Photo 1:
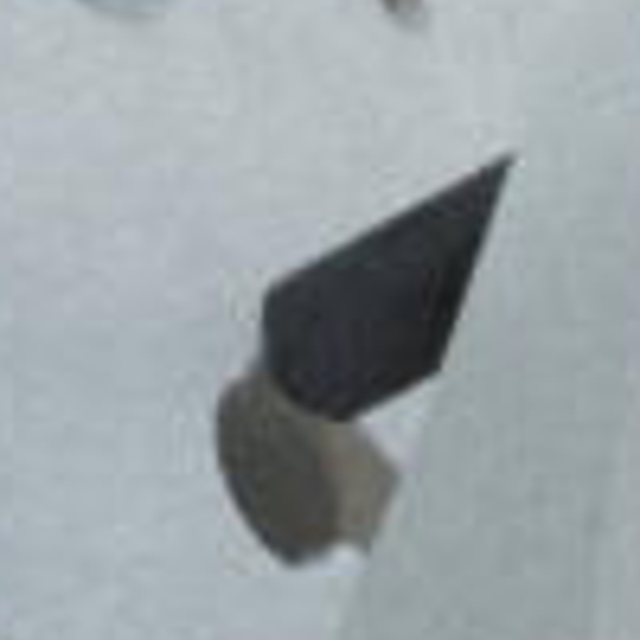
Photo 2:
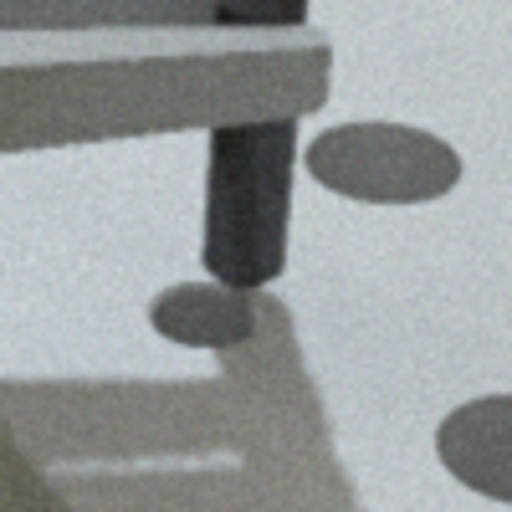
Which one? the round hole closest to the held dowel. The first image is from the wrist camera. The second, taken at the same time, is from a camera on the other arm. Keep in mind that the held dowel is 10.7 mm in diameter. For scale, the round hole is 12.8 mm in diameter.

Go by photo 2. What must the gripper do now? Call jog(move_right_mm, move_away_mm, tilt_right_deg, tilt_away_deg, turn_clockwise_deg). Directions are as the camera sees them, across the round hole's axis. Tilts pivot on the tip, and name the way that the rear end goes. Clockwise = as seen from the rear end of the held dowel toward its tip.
jog(-4.5, -5.6, 0, 0, 0)

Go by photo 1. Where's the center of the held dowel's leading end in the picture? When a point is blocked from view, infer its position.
(291, 362)

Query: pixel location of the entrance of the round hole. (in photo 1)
(288, 475)

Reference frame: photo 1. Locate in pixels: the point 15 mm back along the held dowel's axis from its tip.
(475, 264)

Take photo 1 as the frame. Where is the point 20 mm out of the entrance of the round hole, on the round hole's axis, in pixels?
(539, 345)

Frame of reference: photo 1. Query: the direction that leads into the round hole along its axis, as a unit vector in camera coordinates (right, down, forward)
[-0.86, 0.44, 0.26]

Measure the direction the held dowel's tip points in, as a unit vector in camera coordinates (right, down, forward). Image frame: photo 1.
[-0.86, 0.44, 0.26]

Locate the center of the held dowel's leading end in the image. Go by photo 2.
(242, 274)

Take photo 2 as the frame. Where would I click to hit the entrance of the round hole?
(203, 314)

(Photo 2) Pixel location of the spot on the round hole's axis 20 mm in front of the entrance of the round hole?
(212, 175)

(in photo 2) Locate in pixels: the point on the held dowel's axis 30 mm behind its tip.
(258, 60)

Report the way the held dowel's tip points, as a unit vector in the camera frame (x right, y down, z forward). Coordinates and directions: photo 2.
[-0.04, 0.77, 0.64]

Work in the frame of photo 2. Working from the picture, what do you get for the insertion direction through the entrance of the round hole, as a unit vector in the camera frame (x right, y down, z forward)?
[-0.04, 0.77, 0.64]

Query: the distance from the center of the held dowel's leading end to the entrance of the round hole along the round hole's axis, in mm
3 mm

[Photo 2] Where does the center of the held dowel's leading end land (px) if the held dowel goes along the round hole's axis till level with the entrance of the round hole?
(241, 291)

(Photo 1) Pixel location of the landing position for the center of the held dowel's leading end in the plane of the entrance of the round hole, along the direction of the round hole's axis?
(262, 378)
